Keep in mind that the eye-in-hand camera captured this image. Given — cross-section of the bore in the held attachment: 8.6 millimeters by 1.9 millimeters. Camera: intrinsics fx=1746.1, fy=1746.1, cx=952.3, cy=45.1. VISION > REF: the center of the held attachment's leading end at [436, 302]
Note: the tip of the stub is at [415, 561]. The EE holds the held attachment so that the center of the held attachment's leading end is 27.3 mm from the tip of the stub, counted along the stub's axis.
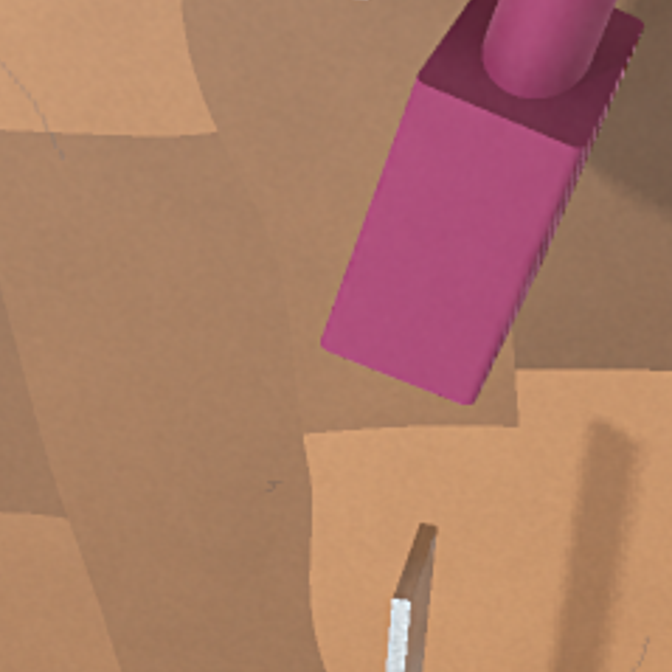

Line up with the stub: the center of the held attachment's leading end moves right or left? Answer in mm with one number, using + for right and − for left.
0
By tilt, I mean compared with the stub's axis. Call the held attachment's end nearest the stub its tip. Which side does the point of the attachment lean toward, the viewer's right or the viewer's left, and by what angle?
The viewer's left, 12°
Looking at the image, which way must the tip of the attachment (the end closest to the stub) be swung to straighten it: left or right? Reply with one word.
right
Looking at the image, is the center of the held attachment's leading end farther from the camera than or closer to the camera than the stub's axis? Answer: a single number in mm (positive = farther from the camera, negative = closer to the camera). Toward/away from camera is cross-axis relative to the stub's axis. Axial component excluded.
-1
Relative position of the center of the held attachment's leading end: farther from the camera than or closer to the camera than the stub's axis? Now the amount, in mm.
1 mm closer
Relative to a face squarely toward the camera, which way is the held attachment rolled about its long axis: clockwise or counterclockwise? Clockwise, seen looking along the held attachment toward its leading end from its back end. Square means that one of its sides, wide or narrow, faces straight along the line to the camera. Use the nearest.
clockwise
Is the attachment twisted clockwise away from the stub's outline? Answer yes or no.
Yes
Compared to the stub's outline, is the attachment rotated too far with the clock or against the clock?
with
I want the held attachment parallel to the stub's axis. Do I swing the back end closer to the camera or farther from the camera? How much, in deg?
3° farther
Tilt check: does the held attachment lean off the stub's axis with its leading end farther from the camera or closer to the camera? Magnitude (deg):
3° farther
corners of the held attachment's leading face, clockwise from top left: [406, 205], [543, 261], [470, 411], [314, 349]
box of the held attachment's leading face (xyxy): [314, 205, 543, 411]
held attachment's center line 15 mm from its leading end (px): [501, 141]
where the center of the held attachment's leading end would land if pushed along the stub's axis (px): [411, 574]
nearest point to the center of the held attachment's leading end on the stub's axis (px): [441, 290]
